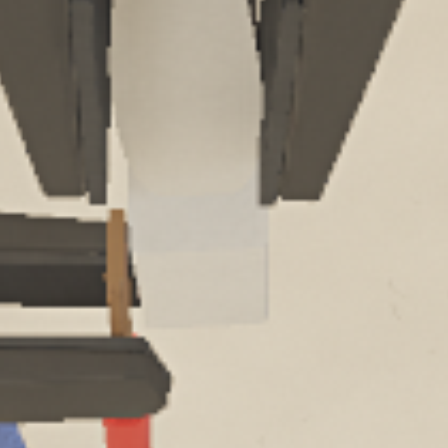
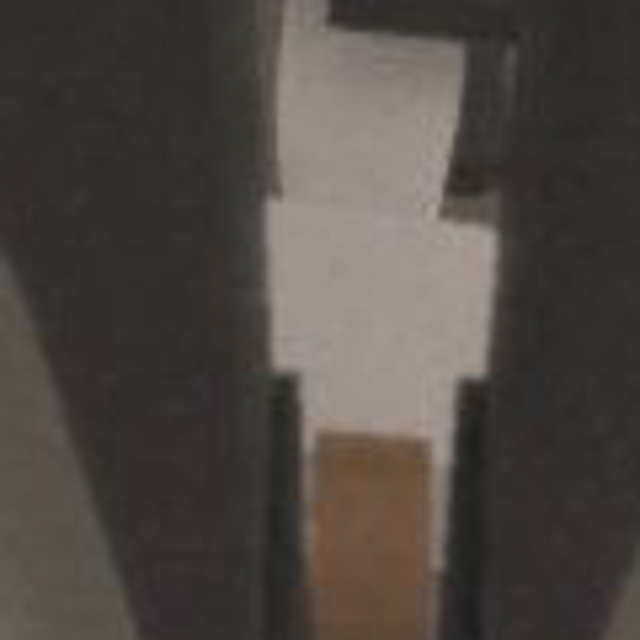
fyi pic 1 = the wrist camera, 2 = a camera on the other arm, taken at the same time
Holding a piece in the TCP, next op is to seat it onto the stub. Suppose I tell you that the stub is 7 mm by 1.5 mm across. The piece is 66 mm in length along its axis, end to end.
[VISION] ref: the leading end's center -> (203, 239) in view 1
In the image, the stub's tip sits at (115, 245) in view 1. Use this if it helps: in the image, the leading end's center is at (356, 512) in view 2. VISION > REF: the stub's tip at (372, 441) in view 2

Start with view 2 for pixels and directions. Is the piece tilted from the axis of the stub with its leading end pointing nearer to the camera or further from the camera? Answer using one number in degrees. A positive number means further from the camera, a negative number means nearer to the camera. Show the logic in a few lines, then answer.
Leading end at (356, 512)
30 mm back along its center line: (367, 173)
If it were straight, that would be at (360, 186)
The difference has a component of 13.9 px nearer to the camera
At about 10.81 px/mm, that's 13.9 / 10.81 = 1.3 mm
Its tail end leans asin(1.3 / 30) = 2° that way, so its leading end points further from the camera
Answer: 2
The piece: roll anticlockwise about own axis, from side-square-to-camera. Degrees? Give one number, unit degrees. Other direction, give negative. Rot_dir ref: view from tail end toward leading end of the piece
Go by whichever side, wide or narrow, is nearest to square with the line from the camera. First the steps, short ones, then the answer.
Across its leading end, its midline runs from (225, 498) to (484, 526)
Square to the camera, that would run from (225, 507) to (486, 517)
So it's rolled about 6° anticlockwise
Answer: 6
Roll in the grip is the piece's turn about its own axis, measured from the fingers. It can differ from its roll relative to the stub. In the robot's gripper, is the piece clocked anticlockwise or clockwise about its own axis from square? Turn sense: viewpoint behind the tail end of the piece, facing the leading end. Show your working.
Across its leading end, its midline runs from (225, 498) to (484, 526)
Square in the fingers, that would run from (225, 502) to (485, 522)
So it's rolled about 3° anticlockwise
Answer: anticlockwise
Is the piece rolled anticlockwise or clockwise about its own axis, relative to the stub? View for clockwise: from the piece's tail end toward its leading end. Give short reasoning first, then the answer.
Across its leading end, its midline runs from (225, 498) to (484, 526)
Matched to the stub, that would run from (225, 502) to (485, 522)
So it's rolled about 3° anticlockwise
Answer: anticlockwise
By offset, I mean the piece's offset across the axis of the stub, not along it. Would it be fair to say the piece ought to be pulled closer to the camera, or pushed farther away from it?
pulled
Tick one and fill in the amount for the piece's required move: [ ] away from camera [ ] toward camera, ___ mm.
Toward camera, 7.8 mm
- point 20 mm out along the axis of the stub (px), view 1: (109, 162)
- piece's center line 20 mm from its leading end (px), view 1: (196, 157)
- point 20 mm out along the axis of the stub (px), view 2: (374, 212)
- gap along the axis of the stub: 1.0 mm
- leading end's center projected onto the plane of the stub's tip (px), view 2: (356, 524)
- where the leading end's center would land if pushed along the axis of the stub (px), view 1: (203, 242)
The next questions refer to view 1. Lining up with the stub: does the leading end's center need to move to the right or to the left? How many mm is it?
7.8 mm left
